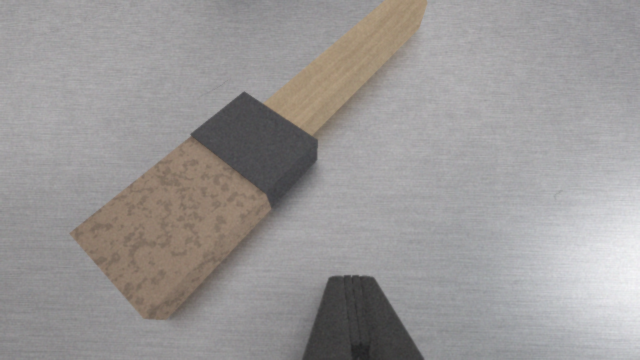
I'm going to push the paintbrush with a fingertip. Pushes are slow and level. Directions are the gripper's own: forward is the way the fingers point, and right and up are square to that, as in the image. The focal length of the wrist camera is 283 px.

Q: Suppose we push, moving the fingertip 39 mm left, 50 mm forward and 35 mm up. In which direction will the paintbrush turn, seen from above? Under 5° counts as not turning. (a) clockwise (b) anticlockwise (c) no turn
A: a

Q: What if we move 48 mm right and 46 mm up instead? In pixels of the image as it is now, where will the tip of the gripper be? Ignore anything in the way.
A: (573, 137)
